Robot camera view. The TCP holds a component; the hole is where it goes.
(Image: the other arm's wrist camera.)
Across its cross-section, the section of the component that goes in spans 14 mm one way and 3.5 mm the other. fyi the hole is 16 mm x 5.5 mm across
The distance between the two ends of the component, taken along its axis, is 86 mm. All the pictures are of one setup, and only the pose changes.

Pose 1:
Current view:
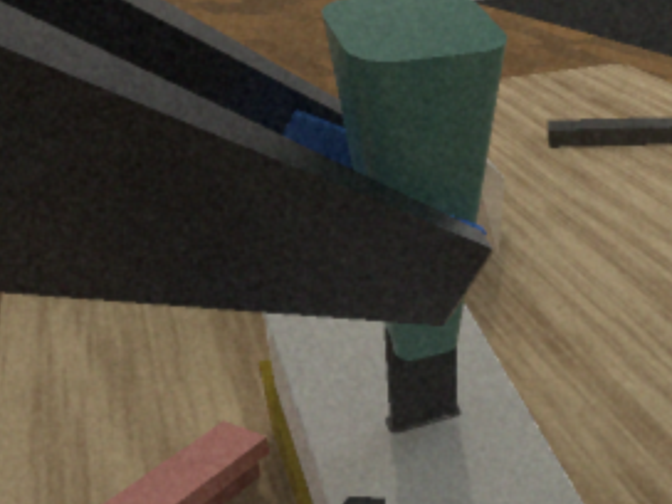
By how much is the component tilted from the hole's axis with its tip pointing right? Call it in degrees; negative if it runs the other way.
0
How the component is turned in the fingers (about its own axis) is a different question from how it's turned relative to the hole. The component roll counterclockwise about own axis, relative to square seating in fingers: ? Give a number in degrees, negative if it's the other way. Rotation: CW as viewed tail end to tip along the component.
0
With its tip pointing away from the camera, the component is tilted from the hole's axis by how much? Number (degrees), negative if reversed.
0
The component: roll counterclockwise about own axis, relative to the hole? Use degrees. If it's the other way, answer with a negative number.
0
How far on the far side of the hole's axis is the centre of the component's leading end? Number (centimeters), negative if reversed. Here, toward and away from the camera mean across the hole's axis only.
0.0
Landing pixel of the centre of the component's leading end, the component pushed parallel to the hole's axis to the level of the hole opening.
[423, 416]

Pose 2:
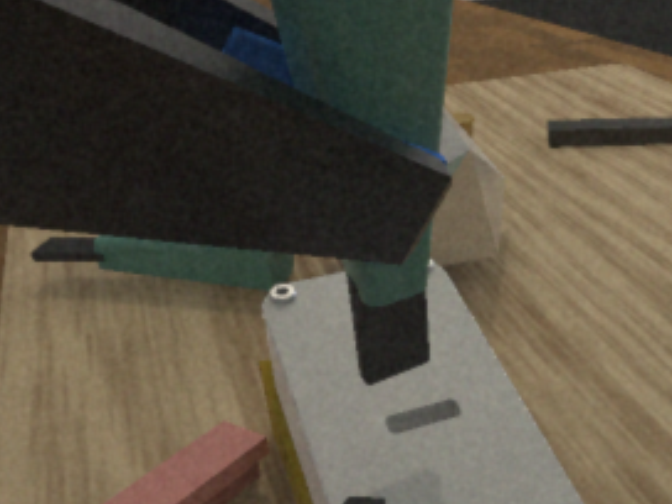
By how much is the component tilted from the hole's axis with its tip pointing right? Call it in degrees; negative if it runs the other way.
2
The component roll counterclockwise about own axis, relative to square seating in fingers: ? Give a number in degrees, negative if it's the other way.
9
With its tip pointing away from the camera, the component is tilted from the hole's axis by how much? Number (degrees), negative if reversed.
1
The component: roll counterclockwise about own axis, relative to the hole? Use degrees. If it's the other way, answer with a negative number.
8
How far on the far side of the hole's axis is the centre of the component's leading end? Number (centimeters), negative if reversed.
-0.1
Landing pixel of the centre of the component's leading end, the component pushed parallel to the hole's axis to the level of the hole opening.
[398, 422]

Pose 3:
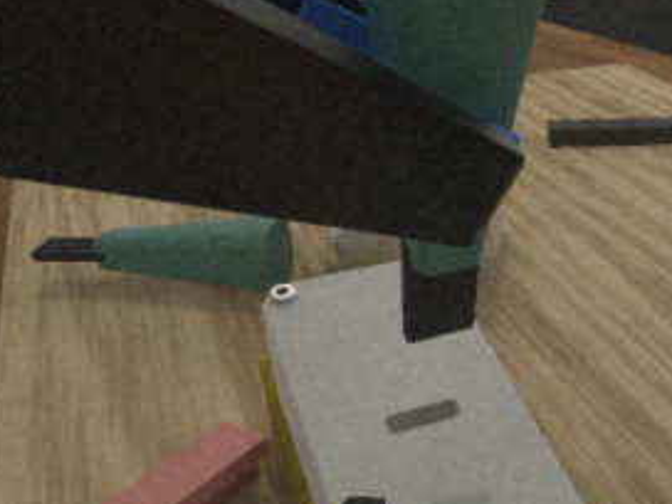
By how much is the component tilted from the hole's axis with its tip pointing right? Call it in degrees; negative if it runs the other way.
-1
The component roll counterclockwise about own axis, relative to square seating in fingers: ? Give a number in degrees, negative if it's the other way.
5
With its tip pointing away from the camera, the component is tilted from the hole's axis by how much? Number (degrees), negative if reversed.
9
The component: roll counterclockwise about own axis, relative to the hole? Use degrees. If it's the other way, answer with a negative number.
0
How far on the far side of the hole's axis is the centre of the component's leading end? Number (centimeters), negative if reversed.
0.1
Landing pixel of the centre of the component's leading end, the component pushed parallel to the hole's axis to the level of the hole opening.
[439, 410]

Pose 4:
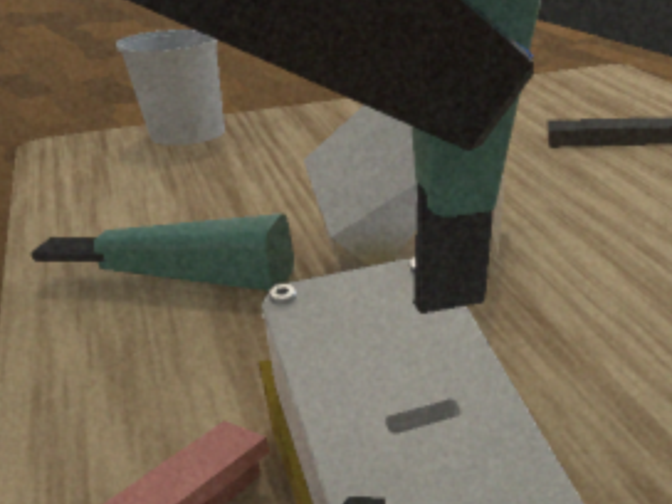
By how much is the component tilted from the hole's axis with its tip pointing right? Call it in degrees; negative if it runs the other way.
-3
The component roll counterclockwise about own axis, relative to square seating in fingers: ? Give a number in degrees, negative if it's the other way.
14
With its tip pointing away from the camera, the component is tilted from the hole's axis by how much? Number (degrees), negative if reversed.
-7
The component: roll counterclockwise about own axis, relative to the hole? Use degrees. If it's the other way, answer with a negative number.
2
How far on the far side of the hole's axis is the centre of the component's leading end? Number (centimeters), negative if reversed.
0.2
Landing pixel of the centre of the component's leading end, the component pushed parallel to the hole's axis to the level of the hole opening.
[449, 408]

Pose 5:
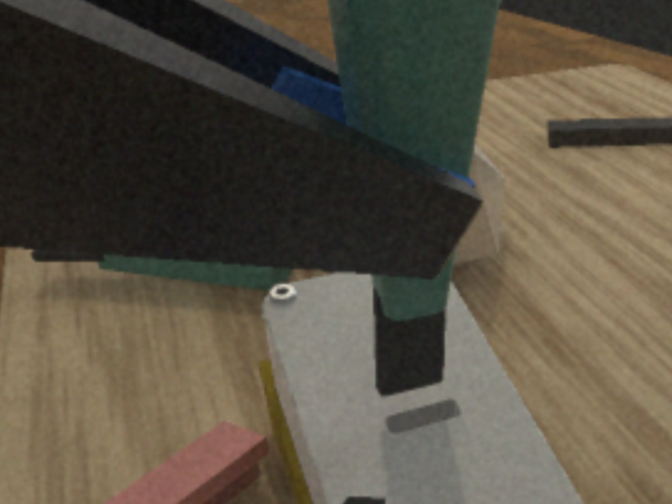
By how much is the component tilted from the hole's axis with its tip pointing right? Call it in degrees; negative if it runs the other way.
-2
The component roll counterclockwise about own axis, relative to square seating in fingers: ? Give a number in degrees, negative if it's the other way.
0
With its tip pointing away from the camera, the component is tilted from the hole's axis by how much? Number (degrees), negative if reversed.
-2
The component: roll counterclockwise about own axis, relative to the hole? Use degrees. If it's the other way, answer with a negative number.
1
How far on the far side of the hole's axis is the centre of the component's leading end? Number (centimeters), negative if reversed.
0.4
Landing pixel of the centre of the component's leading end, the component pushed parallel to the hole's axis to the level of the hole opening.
[410, 404]

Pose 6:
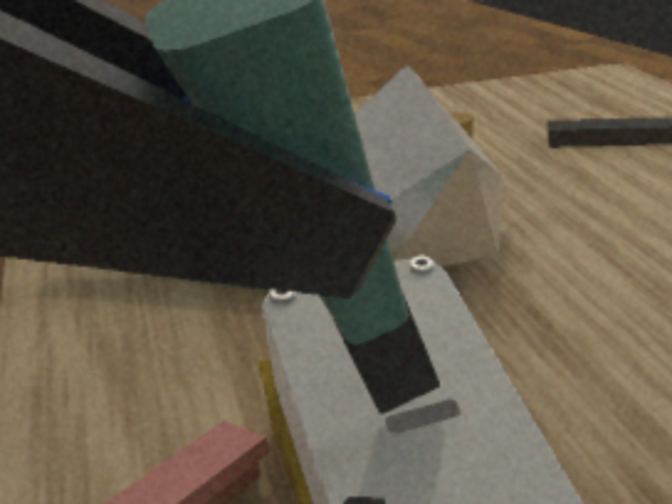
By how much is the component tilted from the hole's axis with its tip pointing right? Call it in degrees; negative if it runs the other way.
16
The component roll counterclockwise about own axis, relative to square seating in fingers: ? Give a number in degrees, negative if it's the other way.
-1
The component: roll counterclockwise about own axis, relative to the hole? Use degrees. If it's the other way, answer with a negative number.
0
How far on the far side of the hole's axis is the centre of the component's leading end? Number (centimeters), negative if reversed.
0.1
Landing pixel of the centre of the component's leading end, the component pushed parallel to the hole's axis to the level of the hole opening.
[409, 412]

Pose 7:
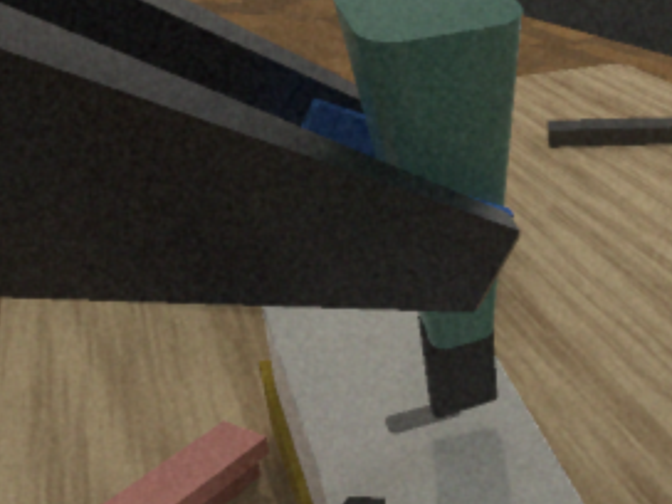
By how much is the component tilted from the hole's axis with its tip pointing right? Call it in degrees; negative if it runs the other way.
4
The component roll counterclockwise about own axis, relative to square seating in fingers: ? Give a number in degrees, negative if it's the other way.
0
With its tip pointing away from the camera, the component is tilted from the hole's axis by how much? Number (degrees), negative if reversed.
1
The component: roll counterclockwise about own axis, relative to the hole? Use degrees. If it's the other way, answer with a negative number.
-1
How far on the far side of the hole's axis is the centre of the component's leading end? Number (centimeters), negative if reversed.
-0.2
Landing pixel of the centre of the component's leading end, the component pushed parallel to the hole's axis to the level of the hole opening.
[463, 420]

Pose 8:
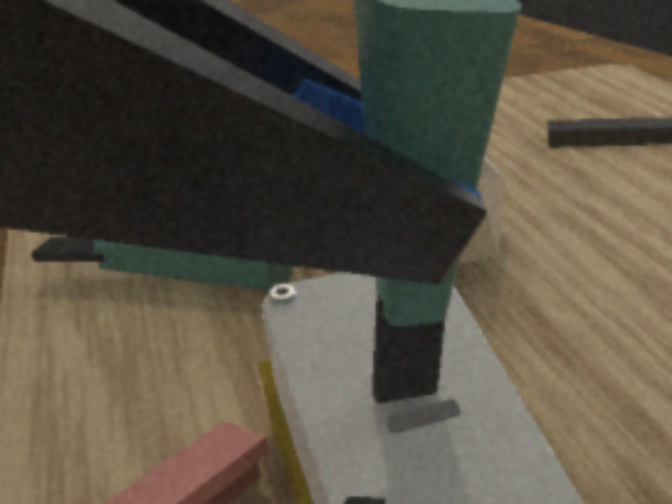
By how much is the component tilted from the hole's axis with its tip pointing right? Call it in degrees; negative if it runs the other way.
-5
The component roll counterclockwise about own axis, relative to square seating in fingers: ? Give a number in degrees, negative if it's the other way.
0
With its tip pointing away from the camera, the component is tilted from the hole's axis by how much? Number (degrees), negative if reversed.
-6
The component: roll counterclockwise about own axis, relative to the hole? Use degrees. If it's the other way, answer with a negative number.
-1
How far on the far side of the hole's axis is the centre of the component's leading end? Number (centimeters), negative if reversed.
0.6
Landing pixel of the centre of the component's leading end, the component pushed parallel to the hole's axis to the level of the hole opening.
[405, 397]
